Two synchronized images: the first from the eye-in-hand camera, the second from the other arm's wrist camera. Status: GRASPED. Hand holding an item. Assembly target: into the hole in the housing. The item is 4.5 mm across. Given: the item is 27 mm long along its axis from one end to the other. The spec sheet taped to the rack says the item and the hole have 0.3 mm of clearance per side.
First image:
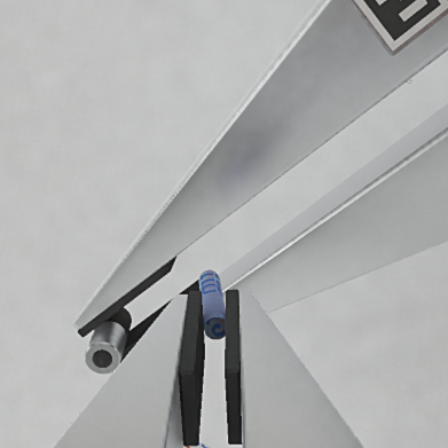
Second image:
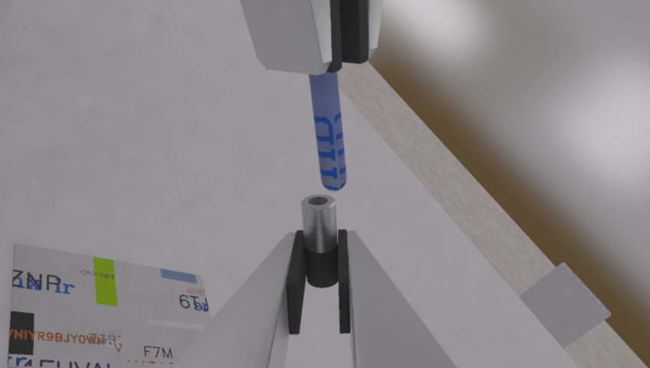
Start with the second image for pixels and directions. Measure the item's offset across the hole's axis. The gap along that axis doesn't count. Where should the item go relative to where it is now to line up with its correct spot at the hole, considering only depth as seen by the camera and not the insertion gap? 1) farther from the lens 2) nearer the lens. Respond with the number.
1
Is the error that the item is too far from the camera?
No
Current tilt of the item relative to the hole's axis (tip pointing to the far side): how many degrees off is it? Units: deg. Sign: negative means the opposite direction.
4
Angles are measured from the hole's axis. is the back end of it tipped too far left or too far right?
left
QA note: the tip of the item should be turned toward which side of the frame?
Left
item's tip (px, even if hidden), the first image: (208, 276)
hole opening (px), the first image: (102, 358)
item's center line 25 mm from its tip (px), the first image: (215, 324)
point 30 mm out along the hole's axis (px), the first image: (81, 421)
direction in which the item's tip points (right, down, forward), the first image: [-0.08, -0.30, 0.95]
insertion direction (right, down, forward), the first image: [0.00, -0.31, 0.95]
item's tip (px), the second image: (335, 189)
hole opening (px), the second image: (318, 200)
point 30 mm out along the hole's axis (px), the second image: (310, 87)
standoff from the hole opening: 2.13 cm
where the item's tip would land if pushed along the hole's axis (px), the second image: (340, 290)
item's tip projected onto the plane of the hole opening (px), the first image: (211, 245)
